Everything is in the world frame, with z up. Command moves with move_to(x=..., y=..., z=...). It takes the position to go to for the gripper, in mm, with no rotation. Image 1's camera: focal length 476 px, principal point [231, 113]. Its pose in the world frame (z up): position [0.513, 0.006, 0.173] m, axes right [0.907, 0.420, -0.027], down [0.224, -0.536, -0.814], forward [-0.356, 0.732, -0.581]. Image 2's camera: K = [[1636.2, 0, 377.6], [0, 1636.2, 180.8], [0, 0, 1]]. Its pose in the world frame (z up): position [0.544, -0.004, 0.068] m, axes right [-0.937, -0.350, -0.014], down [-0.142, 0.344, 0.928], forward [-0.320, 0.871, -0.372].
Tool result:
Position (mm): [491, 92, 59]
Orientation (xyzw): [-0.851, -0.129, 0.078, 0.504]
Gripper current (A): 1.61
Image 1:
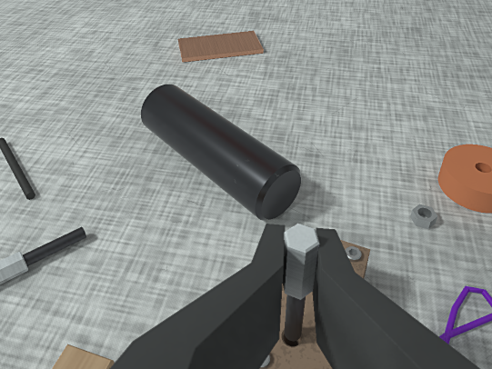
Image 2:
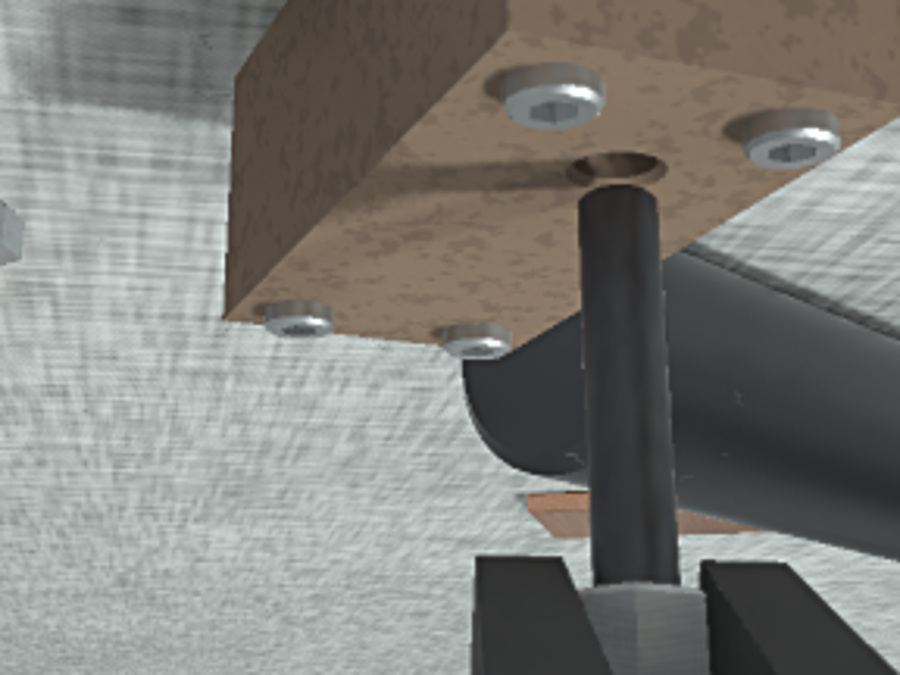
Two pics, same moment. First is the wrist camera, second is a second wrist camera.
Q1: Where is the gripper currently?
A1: [491, 92, 59]

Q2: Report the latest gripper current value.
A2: 1.61 A

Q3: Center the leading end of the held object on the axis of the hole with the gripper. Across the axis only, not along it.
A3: move_to(x=491, y=92, z=59)
